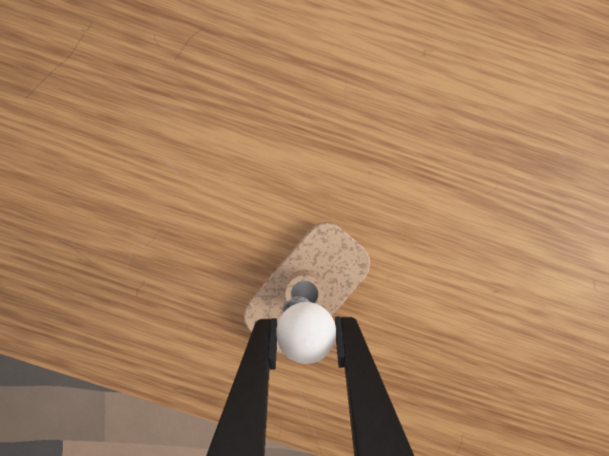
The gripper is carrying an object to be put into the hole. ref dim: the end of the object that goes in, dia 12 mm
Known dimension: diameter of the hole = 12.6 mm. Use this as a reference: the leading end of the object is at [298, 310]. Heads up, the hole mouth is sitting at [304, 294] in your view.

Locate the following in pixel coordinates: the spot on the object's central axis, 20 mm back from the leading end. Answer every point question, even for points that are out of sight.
[304, 327]
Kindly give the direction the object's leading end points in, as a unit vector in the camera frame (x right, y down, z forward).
[-0.12, -0.09, 0.99]
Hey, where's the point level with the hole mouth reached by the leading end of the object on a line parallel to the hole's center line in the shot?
[298, 292]
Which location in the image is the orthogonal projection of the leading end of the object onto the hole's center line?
[304, 312]
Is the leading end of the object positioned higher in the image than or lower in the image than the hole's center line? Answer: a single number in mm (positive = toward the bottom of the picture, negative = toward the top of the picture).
-0.7
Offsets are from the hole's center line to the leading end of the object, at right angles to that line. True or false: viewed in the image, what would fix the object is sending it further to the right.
True
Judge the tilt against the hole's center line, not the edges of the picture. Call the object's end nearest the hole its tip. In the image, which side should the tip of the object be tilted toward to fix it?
Right
